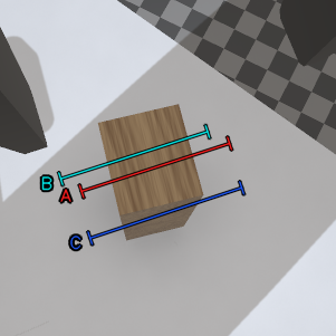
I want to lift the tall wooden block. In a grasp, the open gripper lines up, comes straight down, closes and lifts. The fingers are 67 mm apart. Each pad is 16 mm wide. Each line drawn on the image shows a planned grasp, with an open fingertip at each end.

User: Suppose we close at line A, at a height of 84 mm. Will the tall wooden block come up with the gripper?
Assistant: Yes.
